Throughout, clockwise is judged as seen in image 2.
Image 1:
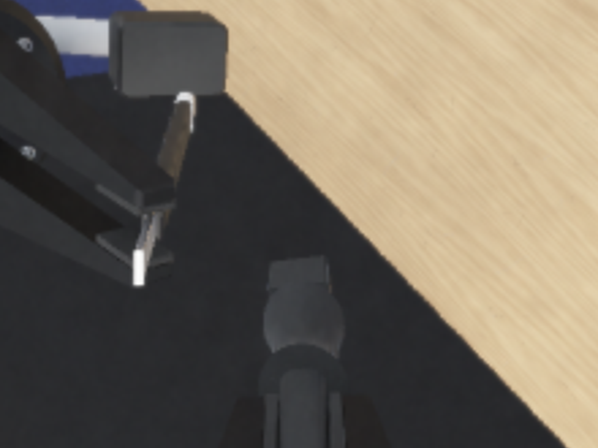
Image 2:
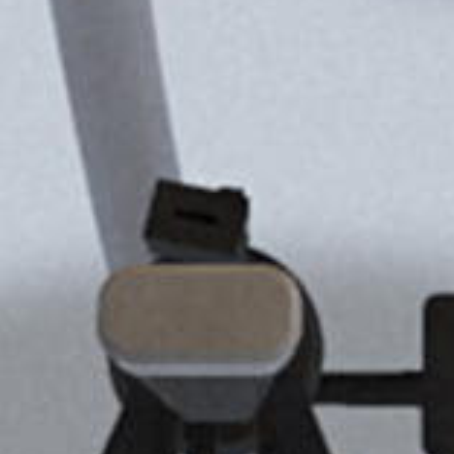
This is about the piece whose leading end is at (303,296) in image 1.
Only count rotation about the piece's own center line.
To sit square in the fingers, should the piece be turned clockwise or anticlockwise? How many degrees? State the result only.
6 degrees anticlockwise
